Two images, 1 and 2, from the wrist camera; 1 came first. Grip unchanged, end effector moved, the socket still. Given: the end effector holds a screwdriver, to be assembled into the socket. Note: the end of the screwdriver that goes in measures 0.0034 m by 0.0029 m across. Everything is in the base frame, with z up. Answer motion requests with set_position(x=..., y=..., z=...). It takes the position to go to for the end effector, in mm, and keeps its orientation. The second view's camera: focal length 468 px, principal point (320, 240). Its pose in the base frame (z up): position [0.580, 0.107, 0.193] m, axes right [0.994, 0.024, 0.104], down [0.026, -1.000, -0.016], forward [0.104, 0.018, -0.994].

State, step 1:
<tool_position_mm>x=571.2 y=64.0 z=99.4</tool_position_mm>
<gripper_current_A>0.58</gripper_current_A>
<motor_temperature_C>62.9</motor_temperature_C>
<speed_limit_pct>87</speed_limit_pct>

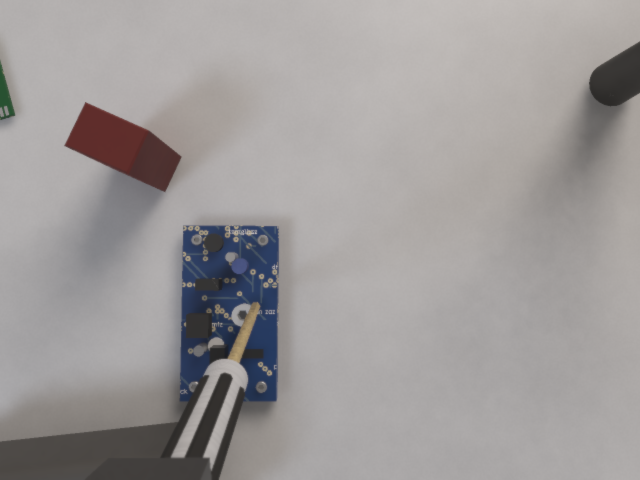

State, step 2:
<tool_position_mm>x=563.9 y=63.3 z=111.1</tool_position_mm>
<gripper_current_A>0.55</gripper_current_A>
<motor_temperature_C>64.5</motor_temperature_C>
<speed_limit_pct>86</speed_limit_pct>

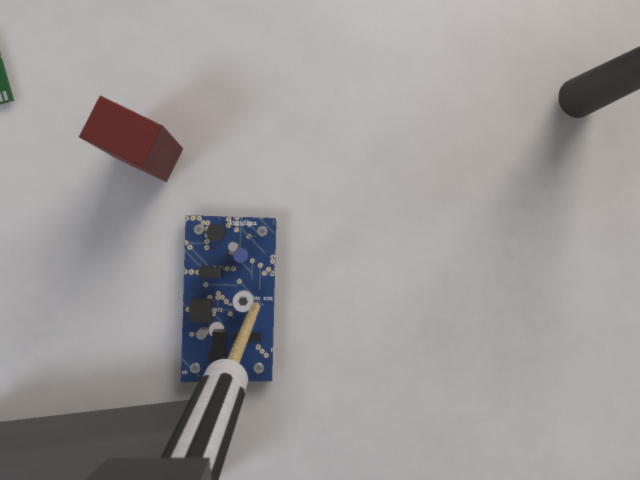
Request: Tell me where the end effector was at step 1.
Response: x=571.2 y=64.0 z=99.4
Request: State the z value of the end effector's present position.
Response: 111.1
